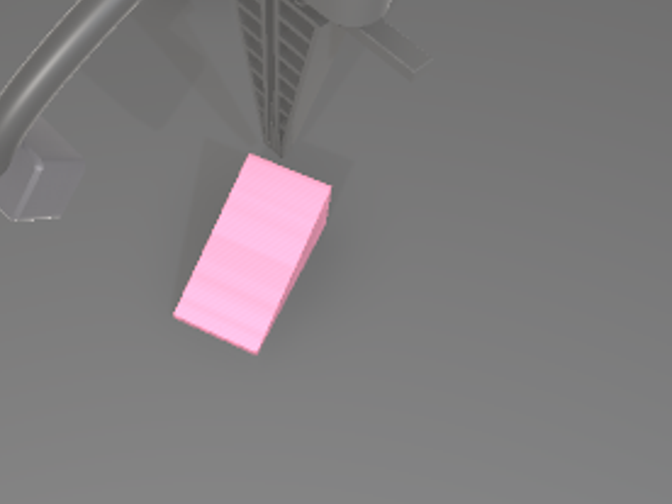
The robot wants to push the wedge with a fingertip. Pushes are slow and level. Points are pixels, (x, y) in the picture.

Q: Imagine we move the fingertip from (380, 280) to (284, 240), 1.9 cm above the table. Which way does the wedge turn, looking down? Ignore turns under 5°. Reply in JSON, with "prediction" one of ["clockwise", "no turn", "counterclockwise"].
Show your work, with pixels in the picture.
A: In the picture, it goes mostly left.
The center of mass is at (262, 239). Projected to the push's height, it's at (263, 230).
The push's line passes through the center of mass.
Pushing left, through the center of mass, slides it with almost no turn.
Answer: {"prediction": "no turn"}
